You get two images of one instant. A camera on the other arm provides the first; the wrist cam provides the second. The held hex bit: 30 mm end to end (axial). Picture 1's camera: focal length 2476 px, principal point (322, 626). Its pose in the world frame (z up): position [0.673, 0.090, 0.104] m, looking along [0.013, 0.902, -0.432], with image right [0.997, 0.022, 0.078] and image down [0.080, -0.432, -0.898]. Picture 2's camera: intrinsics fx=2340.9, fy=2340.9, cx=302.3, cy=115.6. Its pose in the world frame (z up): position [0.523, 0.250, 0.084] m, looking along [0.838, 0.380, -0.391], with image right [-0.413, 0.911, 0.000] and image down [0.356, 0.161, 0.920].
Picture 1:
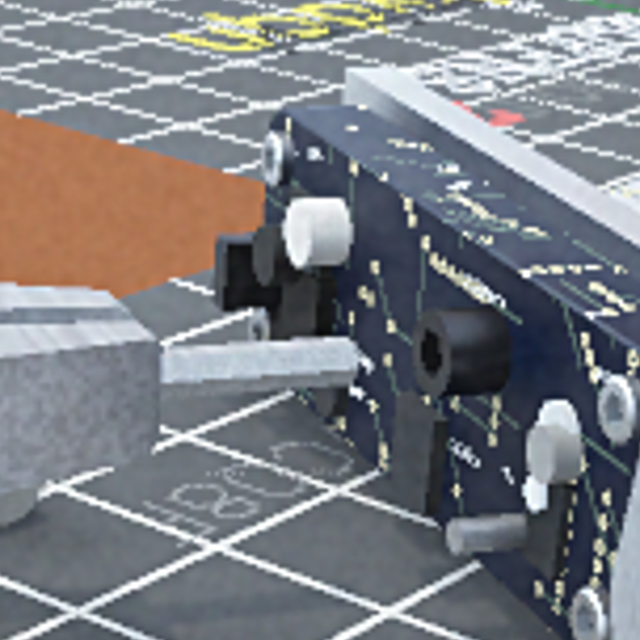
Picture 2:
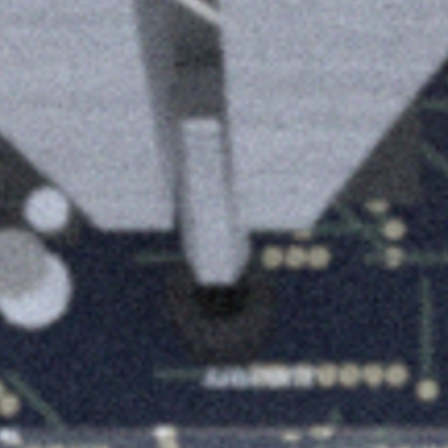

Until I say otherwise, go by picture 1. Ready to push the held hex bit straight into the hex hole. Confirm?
Yes. It's lined up and straight, so slide it straight in.
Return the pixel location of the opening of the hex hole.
(431, 353)
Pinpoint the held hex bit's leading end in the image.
(351, 360)
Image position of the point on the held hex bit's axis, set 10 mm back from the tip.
(253, 367)
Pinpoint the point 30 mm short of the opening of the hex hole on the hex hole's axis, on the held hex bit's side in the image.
(136, 374)
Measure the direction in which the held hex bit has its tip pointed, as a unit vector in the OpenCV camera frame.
[0.92, -0.11, 0.38]
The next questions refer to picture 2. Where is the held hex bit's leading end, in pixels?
(217, 257)
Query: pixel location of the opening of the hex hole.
(221, 294)
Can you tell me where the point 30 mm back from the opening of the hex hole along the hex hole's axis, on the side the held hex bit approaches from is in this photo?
(206, 149)
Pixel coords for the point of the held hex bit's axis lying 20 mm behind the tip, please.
(207, 158)
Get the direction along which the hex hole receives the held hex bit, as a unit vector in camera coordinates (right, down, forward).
[0.00, 0.39, 0.92]
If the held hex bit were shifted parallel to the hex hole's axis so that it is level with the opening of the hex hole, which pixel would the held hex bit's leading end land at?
(221, 293)
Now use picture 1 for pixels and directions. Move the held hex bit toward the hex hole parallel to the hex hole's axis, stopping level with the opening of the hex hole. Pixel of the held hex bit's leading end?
(430, 354)
